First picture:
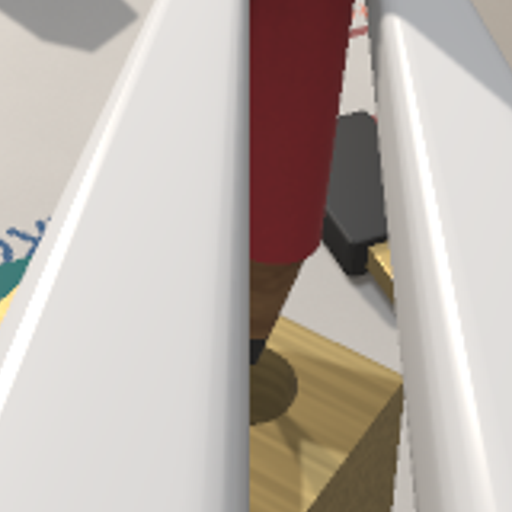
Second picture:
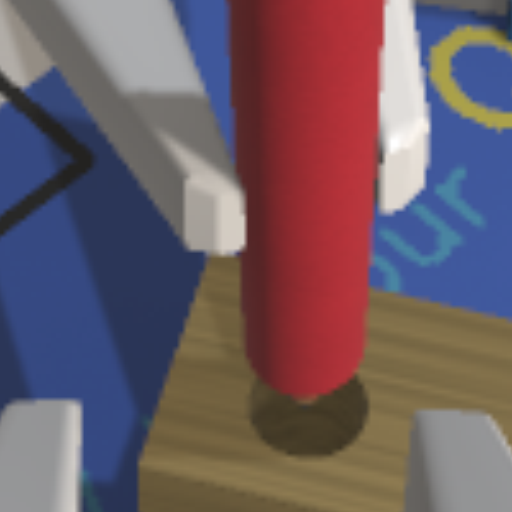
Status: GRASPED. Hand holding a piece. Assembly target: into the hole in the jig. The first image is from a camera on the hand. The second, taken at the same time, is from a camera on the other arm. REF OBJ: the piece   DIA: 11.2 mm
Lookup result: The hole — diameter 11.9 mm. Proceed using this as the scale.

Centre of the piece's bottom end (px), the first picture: (251, 361)
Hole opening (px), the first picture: (244, 383)
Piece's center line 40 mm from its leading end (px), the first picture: (293, 36)
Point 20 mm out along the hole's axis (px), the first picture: (249, 247)
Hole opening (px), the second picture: (308, 406)
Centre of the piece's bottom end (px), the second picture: (304, 403)
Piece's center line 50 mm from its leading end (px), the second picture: (305, 187)
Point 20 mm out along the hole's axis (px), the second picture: (314, 295)
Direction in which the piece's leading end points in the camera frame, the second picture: [0.10, 0.36, 0.93]
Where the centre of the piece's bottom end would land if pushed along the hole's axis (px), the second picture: (303, 415)
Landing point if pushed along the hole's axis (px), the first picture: (251, 377)
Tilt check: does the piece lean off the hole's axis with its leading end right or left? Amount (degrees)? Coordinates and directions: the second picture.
Right, 1°
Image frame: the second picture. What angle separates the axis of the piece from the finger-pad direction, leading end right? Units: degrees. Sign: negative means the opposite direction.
4
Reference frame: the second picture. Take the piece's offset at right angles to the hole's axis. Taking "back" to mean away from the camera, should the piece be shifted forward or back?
back
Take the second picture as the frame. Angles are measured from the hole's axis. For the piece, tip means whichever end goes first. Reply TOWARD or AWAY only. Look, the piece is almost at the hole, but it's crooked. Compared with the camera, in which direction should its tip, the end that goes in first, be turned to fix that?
TOWARD
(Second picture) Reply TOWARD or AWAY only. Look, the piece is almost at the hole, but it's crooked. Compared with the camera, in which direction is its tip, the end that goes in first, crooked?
AWAY
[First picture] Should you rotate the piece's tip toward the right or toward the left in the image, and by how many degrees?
Toward the right, 4°
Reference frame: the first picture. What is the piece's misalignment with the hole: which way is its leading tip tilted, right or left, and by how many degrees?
Left, 4 degrees
